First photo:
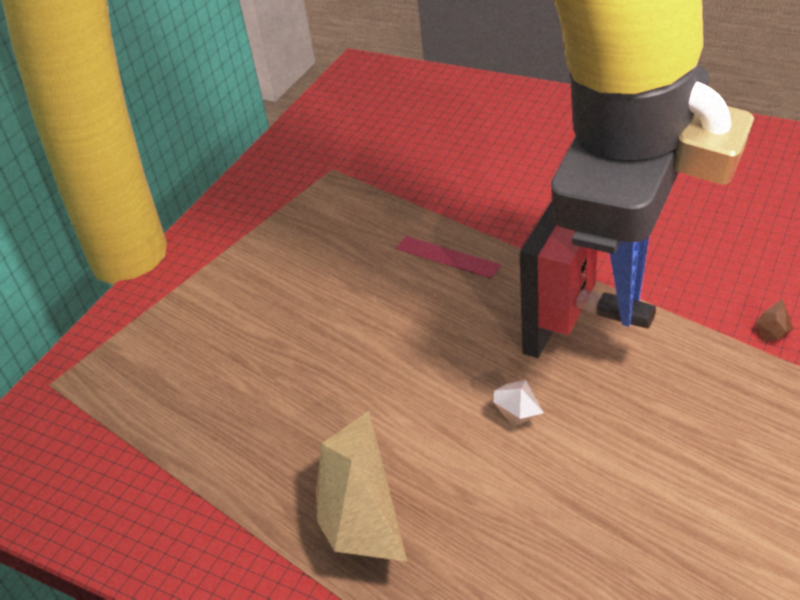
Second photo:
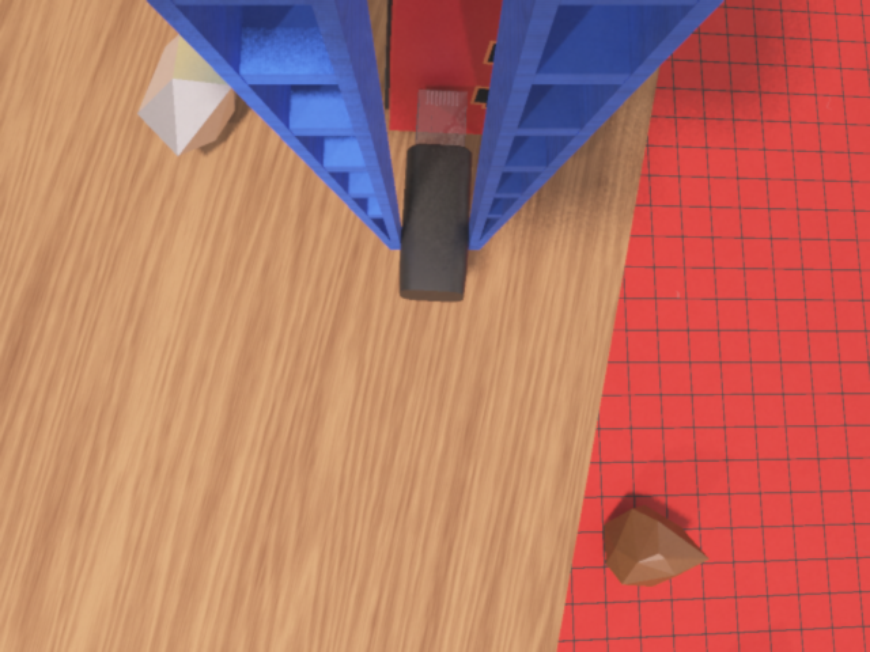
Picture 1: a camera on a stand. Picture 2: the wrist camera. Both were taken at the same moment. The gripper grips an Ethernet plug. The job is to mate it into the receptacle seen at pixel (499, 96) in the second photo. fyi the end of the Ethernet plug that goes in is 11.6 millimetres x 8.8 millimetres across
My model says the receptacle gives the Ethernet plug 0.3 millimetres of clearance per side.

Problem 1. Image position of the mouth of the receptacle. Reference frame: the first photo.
(583, 285)
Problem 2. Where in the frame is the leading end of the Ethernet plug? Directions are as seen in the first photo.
(579, 297)
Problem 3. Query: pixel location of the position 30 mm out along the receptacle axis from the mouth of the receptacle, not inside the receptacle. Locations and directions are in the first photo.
(626, 296)
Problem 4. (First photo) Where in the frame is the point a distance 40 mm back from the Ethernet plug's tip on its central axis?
(637, 313)
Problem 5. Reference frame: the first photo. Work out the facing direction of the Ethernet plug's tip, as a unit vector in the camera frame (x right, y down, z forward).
[-0.85, -0.25, 0.46]
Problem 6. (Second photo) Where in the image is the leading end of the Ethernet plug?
(442, 97)
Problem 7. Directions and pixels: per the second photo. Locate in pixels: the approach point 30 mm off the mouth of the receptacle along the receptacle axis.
(501, 212)
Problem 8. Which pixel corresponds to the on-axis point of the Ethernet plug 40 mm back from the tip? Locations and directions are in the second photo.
(433, 255)
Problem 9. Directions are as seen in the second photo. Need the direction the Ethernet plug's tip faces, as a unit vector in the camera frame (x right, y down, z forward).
[0.05, -0.98, 0.17]
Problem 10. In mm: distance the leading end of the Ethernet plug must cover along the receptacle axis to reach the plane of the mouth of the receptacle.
2 mm
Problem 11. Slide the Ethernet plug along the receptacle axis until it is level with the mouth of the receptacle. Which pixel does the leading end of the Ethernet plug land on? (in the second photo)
(442, 88)
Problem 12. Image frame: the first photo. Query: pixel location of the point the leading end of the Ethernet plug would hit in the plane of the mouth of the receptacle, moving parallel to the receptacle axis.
(575, 297)
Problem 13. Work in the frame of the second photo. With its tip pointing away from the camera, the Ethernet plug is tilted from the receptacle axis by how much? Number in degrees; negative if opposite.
+3
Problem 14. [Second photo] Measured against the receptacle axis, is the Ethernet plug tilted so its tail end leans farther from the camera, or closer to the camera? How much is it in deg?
Closer, 3°
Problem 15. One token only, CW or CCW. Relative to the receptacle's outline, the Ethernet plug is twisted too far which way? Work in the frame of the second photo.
CCW
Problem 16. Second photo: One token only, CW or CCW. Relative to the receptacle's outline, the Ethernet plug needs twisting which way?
CW
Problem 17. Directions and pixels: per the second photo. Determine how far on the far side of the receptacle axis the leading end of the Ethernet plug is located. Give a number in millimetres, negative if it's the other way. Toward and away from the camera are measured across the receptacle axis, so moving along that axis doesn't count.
-5
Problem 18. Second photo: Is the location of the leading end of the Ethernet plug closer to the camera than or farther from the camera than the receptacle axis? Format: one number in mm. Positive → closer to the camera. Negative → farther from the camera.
+5
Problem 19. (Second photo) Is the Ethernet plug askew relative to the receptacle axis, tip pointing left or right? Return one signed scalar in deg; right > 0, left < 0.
+3
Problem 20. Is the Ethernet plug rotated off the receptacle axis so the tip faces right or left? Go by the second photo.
Right
